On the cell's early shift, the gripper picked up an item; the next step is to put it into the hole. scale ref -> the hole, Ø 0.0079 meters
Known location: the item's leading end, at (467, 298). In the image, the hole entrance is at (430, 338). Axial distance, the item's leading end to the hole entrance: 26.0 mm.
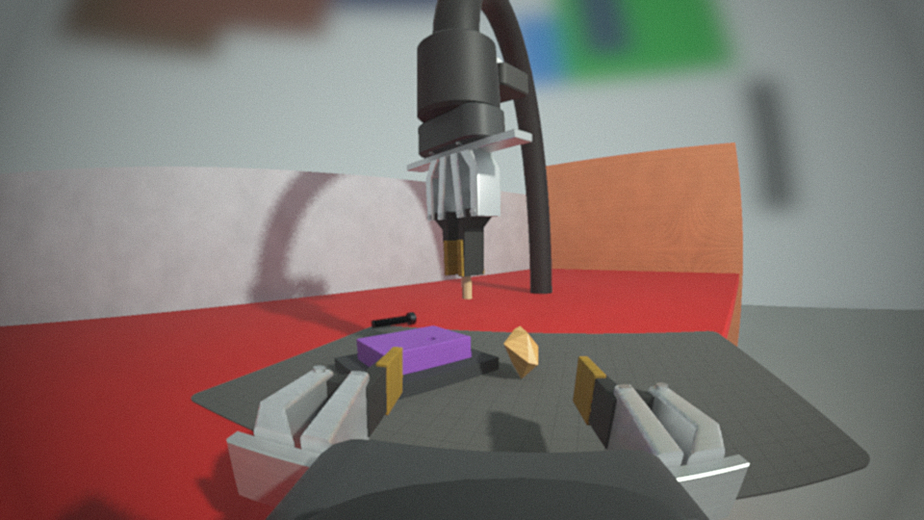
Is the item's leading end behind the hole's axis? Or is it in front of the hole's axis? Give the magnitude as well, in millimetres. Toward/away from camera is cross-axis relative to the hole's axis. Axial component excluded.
Unclear from this view: somewhere between 16.0 mm behind and 28.0 mm behind. I'd look again from closer, or from another side.
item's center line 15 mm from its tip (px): (466, 279)
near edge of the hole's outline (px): (430, 340)
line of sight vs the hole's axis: 75°
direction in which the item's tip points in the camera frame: [0.03, 1.00, 0.05]
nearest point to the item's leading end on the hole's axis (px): (428, 304)
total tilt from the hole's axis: 0°
